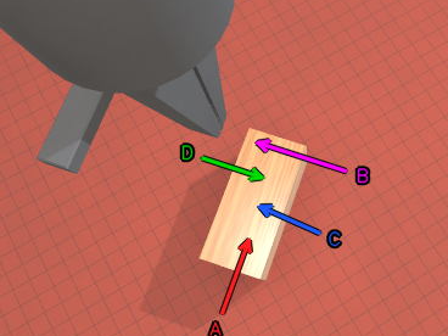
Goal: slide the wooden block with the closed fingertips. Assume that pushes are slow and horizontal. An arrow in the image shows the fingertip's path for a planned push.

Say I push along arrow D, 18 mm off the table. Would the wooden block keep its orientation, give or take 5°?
No.
